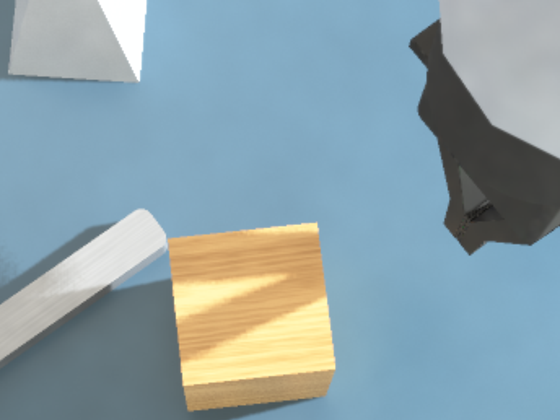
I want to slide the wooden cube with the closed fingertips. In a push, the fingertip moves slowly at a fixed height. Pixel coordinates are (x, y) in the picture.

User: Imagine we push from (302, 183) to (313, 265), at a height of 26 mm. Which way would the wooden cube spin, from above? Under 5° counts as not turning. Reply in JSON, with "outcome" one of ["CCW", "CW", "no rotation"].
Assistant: {"outcome": "CW"}
